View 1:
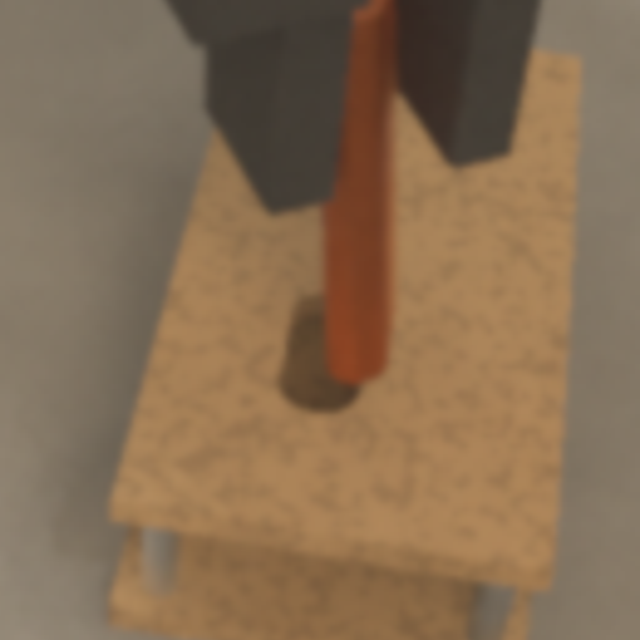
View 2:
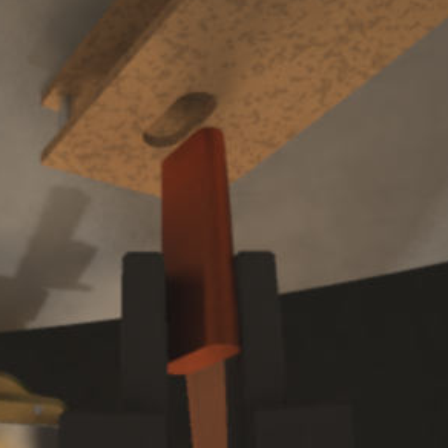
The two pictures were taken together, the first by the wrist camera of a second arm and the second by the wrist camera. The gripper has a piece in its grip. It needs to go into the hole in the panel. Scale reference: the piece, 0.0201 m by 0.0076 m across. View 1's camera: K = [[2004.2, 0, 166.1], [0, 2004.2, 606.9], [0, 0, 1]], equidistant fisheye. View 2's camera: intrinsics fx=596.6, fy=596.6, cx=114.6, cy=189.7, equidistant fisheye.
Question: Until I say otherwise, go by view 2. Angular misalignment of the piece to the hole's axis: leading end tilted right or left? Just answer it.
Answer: right

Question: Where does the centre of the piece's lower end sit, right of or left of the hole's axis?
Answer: right

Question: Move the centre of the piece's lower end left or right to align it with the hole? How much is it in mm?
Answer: 1.9 mm left

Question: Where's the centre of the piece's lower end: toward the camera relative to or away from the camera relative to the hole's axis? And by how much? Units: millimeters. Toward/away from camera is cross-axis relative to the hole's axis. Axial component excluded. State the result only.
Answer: 4.1 mm away

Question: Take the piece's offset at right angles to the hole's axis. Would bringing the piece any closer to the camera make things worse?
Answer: No

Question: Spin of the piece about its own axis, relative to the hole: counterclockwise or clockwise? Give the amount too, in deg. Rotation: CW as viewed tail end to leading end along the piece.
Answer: 1° counterclockwise

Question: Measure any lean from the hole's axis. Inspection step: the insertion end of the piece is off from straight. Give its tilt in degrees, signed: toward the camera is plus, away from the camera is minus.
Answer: -5°

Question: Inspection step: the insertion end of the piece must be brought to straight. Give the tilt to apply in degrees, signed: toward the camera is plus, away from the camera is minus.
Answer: 5°

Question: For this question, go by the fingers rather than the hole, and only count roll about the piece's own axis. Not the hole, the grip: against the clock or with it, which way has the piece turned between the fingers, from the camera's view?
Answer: with

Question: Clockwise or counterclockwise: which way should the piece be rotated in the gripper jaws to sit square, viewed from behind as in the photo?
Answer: Counterclockwise

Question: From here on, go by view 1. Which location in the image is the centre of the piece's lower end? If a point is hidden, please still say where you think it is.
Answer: [362, 328]

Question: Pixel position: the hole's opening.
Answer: [325, 351]

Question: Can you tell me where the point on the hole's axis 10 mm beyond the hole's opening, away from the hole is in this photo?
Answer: [333, 291]

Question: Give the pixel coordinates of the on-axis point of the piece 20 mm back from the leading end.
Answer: [359, 199]

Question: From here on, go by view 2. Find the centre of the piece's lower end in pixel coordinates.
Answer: [191, 151]

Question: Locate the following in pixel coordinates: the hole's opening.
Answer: [178, 121]

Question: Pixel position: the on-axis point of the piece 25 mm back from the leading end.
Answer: [195, 243]

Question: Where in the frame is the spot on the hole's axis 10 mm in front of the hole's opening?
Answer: [184, 156]

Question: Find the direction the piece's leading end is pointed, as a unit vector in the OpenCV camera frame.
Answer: [0.04, -0.82, 0.57]

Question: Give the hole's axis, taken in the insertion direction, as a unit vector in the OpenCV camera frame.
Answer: [-0.06, -0.85, 0.52]

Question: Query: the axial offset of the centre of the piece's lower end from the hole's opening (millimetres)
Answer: 6.3

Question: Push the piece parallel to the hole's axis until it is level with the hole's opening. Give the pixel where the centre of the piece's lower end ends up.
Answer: [188, 130]

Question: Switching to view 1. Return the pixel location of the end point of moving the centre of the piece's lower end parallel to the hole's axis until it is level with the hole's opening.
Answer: [356, 365]

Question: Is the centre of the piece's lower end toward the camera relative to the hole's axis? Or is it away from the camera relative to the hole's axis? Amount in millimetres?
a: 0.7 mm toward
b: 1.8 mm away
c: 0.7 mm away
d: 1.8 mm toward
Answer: d

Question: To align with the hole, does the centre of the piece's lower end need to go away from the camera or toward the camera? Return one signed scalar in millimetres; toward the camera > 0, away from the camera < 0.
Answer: -1.8
